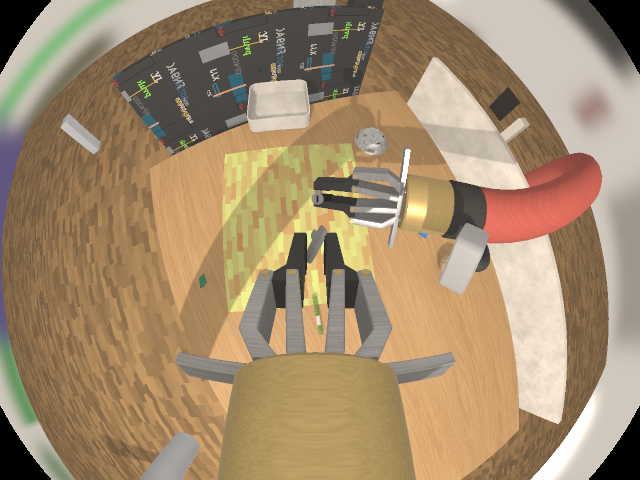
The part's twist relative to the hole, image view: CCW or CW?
CW
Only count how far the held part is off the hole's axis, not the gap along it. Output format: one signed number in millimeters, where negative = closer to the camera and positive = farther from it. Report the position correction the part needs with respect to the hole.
-10.8
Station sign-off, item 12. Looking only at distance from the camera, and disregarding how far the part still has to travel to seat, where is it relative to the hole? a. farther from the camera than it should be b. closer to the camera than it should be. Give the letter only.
a
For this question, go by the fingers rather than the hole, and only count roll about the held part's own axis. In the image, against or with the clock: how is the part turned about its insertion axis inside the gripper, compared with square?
with the clock
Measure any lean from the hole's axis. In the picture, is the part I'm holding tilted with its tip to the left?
Yes
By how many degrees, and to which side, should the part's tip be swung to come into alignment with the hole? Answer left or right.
5 degrees, right
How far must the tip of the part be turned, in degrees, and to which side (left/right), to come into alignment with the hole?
5 degrees, right
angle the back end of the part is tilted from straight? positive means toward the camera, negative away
+19°
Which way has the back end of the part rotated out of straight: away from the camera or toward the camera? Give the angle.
Toward the camera, 19°
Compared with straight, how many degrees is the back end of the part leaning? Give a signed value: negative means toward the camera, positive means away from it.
-19°
